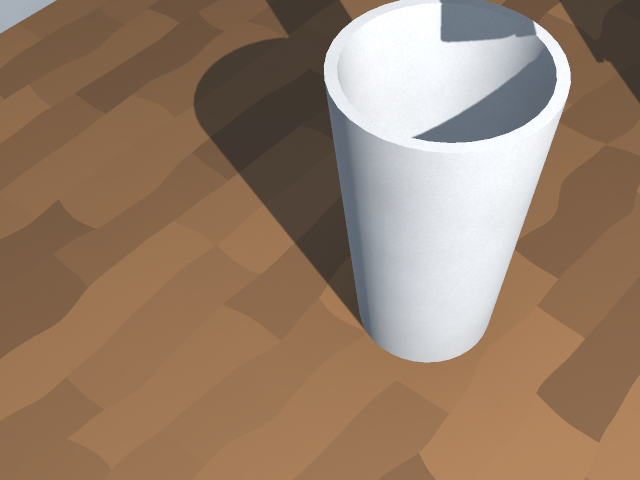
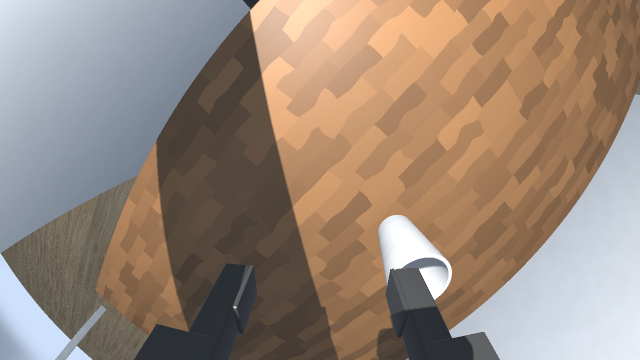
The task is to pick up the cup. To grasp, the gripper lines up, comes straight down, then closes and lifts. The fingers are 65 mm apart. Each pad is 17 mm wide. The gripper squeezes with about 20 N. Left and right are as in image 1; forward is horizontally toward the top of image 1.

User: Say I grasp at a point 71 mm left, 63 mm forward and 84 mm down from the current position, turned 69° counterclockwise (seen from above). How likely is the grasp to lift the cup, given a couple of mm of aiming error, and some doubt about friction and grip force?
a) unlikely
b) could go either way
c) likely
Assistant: b
